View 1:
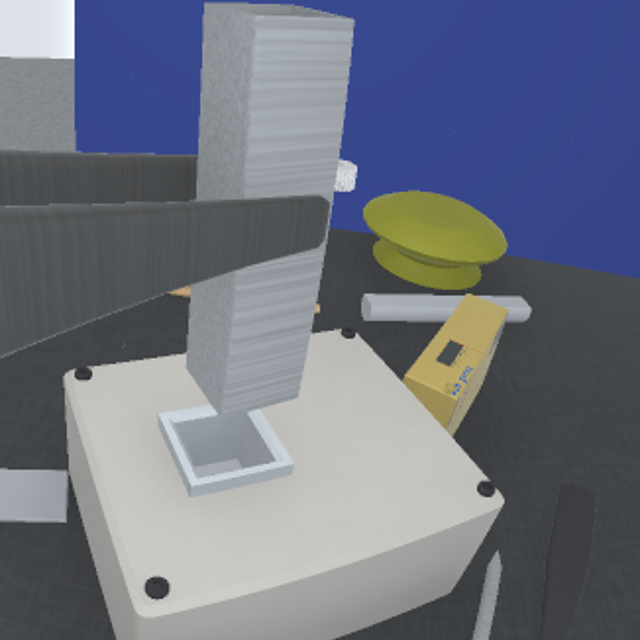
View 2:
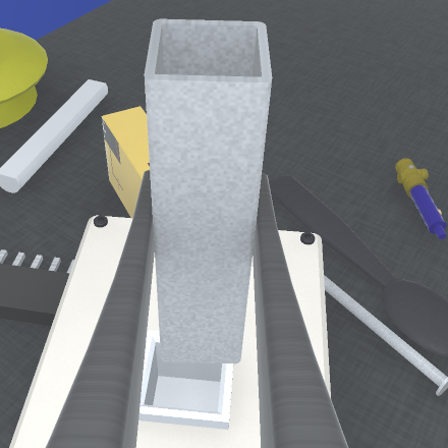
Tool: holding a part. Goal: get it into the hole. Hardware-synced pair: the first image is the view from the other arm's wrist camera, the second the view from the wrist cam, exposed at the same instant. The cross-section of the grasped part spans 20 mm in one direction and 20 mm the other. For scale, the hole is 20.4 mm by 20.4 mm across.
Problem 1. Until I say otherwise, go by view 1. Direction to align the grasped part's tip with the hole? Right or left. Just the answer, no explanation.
Left
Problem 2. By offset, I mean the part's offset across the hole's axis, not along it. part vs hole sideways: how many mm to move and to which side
1.9 mm, left
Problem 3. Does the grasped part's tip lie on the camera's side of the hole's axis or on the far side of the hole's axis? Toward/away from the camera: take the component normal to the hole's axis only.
Camera's side
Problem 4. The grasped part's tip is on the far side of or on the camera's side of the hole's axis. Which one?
Camera's side
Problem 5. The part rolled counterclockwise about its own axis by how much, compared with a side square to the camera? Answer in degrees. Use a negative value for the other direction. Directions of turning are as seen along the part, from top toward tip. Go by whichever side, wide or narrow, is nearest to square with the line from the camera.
32
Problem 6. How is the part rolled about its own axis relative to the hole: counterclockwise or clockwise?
Counterclockwise
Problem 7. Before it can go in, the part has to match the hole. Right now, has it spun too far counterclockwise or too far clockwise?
counterclockwise
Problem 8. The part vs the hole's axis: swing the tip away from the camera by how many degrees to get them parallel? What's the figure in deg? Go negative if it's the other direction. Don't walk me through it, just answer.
-1
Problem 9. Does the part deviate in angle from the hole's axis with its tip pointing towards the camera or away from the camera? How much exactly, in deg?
1° away
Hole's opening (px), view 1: (224, 438)
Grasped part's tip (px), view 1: (241, 380)
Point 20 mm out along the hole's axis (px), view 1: (233, 376)
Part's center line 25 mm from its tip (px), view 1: (253, 286)
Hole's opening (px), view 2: (185, 373)
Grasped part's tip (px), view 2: (201, 328)
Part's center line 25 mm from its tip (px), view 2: (203, 266)
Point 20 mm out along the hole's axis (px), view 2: (184, 331)
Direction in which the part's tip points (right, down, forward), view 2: [-0.02, 0.72, 0.69]
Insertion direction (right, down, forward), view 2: [-0.02, 0.73, 0.68]
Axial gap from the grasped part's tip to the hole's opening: 22.1 mm
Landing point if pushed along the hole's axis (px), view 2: (200, 374)
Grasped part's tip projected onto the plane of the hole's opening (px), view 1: (230, 450)
